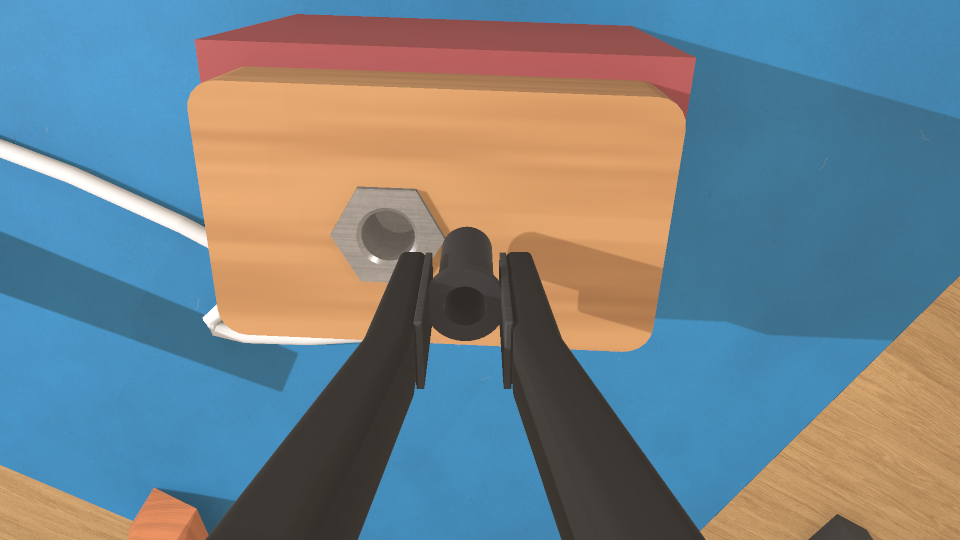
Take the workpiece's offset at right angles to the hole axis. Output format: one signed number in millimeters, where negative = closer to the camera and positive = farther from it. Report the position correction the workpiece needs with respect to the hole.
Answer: 4
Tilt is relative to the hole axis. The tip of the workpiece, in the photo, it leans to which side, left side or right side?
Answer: left
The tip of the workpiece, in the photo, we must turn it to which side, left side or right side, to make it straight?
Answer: right
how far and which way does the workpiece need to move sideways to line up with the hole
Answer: 15 mm left
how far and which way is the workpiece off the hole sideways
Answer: 15 mm right
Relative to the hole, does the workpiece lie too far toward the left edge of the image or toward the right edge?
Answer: It lies too far toward the right edge.
